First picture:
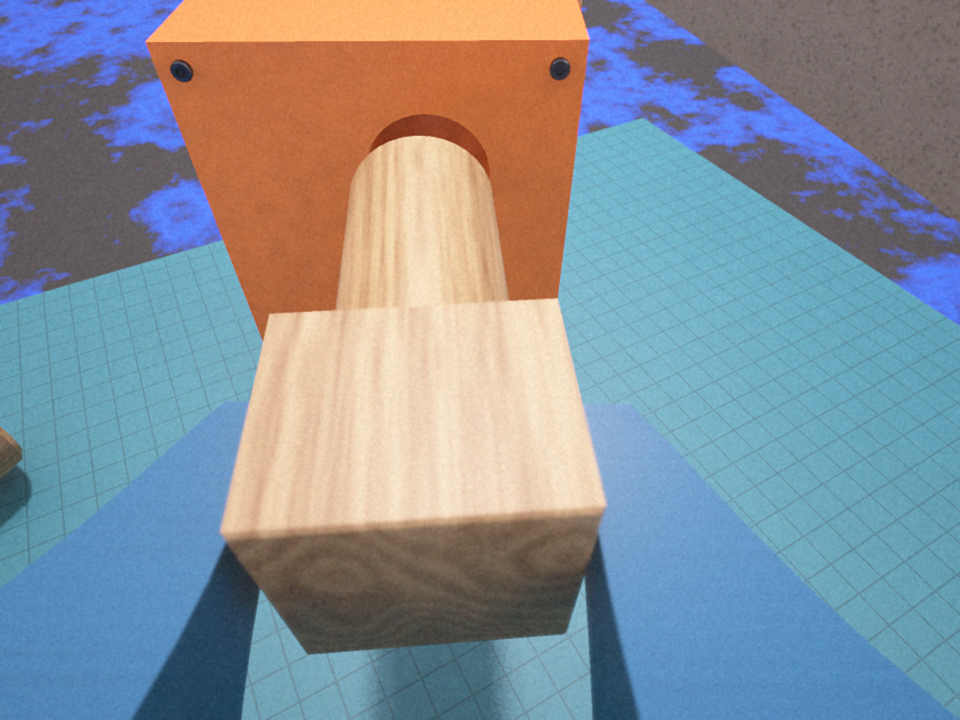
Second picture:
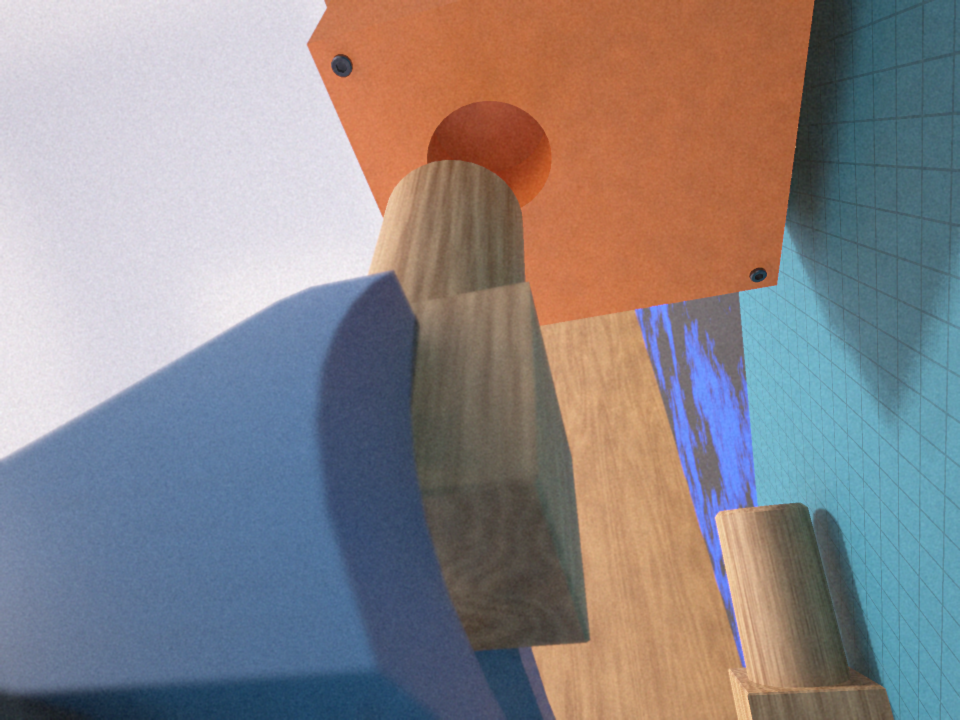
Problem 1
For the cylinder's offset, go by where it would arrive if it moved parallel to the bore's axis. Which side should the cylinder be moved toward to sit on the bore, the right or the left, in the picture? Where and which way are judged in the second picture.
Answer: right
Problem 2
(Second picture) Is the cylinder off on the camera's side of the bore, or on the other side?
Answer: the other side
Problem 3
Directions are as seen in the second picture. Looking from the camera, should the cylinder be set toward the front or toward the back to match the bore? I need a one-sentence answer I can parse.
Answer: It should be set toward the front.
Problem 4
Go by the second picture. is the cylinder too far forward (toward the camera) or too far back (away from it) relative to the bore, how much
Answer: too far back, 2 mm
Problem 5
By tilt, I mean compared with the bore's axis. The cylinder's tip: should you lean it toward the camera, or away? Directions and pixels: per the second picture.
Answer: toward
